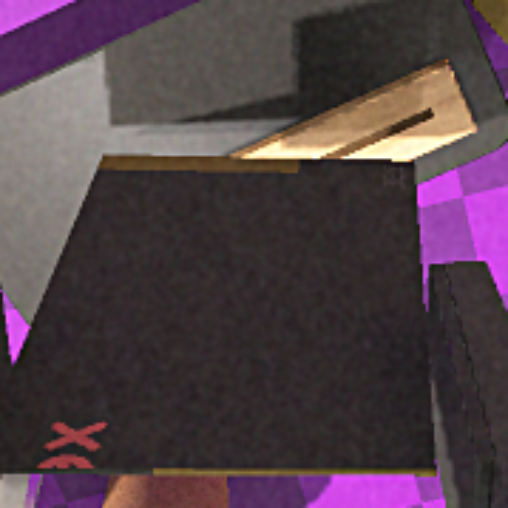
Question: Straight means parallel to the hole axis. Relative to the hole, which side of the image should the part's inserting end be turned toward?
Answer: Left
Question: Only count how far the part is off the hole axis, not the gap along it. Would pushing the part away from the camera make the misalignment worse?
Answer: No
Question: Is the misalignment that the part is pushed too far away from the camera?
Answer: No
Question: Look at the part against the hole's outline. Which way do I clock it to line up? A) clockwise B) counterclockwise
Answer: B
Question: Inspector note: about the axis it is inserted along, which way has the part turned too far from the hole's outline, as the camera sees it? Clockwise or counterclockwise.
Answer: clockwise
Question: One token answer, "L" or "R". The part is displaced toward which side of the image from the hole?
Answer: L
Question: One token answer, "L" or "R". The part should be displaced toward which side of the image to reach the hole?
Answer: R
